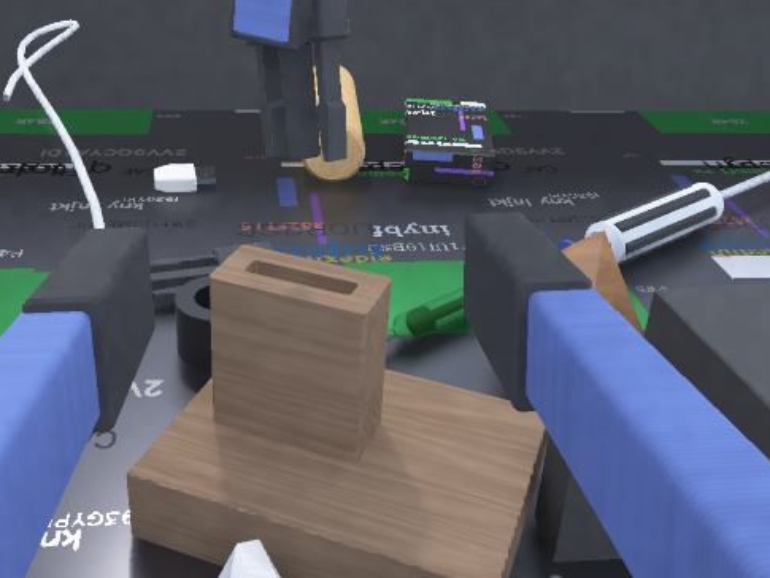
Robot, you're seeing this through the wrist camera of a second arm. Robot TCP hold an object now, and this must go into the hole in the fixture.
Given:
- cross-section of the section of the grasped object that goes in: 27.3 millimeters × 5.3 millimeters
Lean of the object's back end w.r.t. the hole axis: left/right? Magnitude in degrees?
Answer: Left, 7°

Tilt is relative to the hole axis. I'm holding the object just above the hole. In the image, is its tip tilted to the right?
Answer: Yes

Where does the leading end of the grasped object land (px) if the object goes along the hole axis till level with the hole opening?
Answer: (302, 263)

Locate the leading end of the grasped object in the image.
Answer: (305, 157)

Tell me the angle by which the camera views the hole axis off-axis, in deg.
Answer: 60°

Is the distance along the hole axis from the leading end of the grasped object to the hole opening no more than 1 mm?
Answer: No

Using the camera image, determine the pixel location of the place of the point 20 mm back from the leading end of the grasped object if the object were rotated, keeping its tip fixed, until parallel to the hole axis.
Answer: (307, 75)

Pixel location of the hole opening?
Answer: (300, 277)

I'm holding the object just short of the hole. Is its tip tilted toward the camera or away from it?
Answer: Toward the camera.

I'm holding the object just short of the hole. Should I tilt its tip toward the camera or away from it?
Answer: Away from the camera.

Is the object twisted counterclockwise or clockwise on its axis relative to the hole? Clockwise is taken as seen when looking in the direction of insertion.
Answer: Clockwise

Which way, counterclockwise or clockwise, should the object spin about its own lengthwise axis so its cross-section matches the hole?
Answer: Counterclockwise

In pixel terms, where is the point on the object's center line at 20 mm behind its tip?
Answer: (297, 72)

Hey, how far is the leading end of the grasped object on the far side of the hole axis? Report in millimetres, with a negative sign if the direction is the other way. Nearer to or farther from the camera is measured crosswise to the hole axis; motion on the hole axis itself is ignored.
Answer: 6.8

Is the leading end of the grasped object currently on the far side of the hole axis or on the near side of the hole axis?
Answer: Far side

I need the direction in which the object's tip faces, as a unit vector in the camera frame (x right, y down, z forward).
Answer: [0.08, 0.97, 0.22]

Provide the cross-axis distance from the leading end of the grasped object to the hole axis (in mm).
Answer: 6.8 mm
